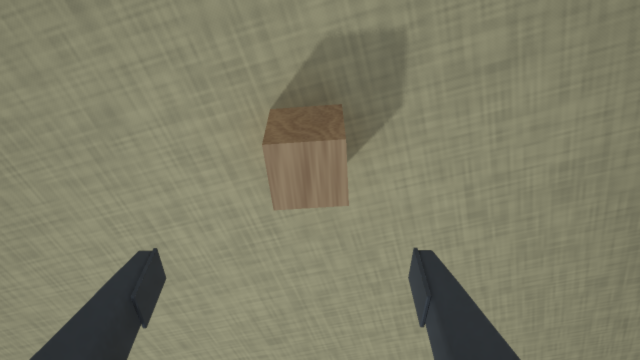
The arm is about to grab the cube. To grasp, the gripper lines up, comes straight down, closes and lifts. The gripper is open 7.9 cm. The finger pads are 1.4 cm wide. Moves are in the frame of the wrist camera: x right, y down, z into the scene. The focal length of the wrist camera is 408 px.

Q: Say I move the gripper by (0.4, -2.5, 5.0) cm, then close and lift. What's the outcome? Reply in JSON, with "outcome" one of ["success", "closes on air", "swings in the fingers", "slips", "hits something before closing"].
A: {"outcome": "closes on air"}

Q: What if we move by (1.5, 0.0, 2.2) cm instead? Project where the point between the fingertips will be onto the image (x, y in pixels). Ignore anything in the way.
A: (331, 250)

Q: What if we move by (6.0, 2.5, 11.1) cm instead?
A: (402, 266)

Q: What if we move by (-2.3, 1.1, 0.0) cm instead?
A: (214, 297)

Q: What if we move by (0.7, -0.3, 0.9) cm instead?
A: (309, 247)
